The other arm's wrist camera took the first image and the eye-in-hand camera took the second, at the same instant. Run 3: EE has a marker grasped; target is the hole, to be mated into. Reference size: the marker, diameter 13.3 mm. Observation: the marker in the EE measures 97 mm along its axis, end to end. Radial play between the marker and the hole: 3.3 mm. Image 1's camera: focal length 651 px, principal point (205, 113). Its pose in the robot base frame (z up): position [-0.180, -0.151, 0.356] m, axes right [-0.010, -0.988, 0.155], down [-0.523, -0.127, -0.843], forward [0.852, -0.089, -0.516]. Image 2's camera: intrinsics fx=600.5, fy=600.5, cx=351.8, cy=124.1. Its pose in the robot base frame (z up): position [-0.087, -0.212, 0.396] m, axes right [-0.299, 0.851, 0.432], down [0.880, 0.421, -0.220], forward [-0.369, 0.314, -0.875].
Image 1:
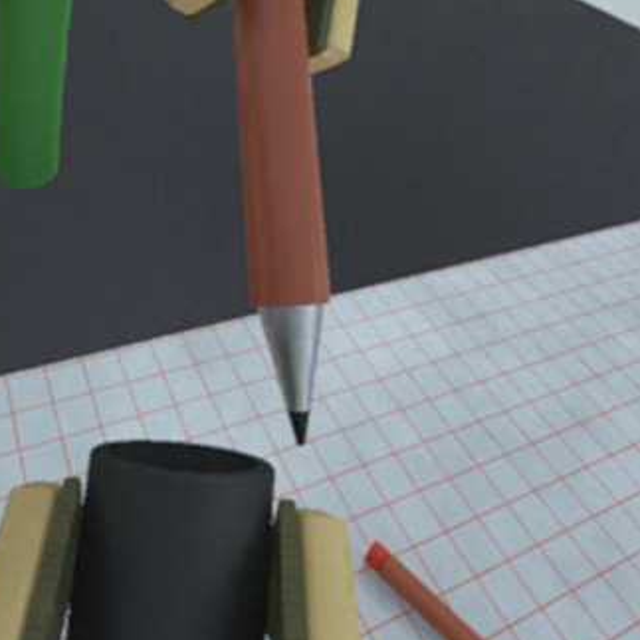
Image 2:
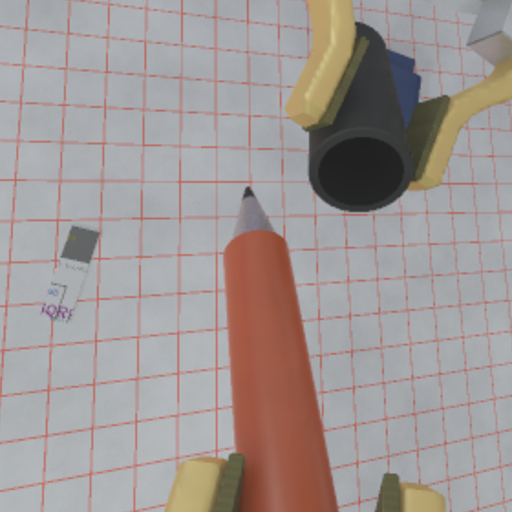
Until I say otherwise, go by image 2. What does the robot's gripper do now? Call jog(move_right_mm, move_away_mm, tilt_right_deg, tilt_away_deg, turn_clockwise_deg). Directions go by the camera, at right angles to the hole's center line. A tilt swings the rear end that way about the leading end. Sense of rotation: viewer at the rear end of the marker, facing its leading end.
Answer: jog(26.2, -5.2, -10, 0, 0)
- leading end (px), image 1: (301, 445)
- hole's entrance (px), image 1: (182, 456)
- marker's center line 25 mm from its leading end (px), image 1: (288, 284)
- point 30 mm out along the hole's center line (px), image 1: (203, 230)
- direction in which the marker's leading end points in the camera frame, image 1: [0.05, 0.97, -0.23]
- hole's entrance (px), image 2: (361, 172)
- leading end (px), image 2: (247, 188)
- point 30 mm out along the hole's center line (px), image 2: (371, 267)
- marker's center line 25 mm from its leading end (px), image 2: (257, 266)
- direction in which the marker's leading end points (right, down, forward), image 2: [-0.22, -0.53, 0.82]
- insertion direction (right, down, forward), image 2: [-0.05, -0.53, 0.85]
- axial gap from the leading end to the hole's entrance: 0 mm
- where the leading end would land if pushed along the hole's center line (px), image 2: (248, 188)
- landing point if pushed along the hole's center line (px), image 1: (300, 446)
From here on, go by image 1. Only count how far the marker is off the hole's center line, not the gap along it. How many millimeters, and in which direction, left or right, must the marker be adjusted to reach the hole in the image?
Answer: 17 mm, left
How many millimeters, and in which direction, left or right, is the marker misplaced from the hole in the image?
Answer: 17 mm, right
